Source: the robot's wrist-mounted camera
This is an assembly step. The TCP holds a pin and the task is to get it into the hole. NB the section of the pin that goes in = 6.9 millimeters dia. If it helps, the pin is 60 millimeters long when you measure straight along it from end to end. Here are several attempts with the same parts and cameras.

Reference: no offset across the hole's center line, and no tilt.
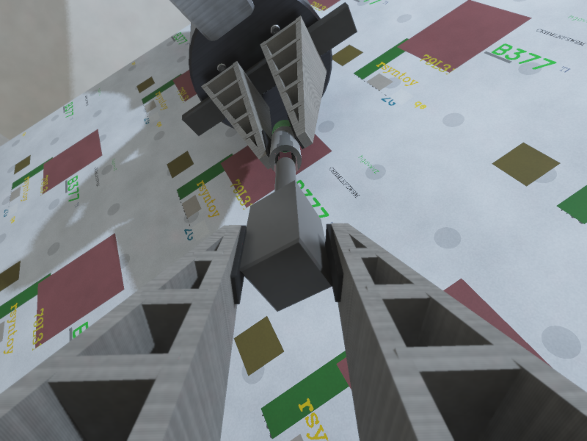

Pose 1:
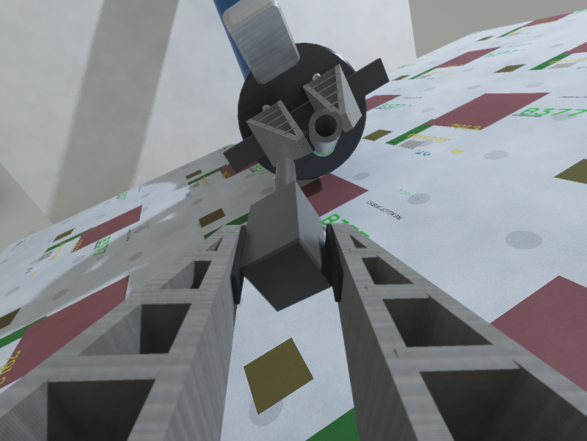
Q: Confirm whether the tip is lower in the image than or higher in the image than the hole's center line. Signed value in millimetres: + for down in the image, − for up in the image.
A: 14.6
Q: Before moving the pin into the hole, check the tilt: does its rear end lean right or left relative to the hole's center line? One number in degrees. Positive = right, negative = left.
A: 5
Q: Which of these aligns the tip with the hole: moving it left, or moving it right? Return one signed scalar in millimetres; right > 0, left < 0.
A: 14.4
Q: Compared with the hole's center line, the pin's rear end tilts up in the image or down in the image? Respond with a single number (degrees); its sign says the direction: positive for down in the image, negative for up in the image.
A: 26
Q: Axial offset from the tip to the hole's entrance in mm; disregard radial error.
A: Unclear from nearly end-on: probably 0 to 8 mm. A look from the side would help.

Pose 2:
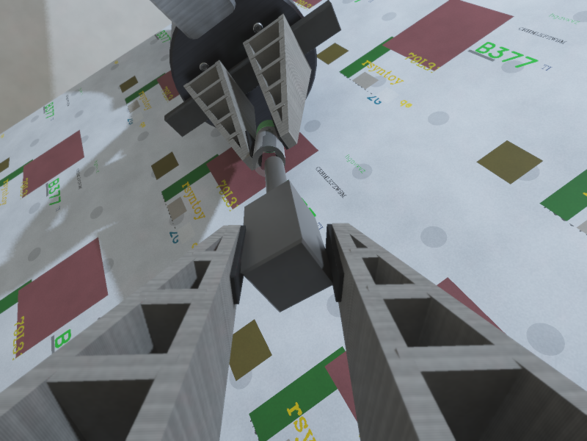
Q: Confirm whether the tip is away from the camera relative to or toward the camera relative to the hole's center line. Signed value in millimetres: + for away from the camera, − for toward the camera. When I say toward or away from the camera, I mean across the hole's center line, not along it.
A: -0.3
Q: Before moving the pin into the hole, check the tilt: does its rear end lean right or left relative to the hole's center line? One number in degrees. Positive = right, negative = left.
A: 3
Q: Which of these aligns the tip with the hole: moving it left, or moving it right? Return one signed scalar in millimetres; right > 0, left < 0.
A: -1.8
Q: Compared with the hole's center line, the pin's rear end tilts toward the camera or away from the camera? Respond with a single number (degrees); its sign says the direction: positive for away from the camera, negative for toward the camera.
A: 0
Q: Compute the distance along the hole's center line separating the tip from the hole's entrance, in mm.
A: 3.8 mm
